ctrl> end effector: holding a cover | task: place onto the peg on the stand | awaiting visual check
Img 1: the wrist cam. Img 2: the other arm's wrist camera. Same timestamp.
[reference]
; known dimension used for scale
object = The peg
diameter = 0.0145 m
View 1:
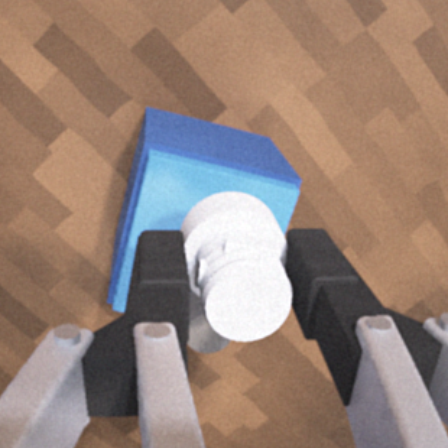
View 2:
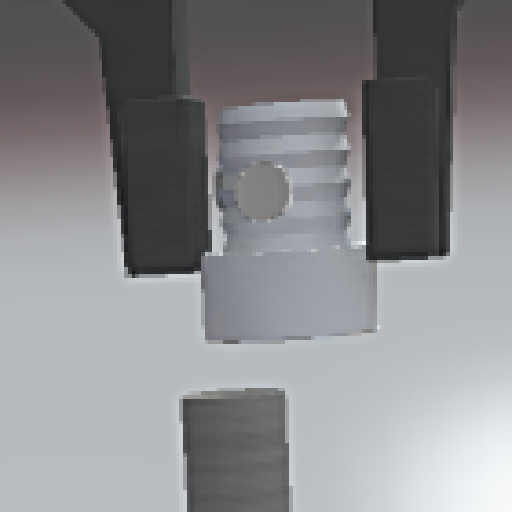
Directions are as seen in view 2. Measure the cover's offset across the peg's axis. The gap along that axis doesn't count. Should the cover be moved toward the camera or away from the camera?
toward the camera
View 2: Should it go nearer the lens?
Yes
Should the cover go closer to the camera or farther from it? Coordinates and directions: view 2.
Closer
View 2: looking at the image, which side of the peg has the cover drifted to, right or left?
right
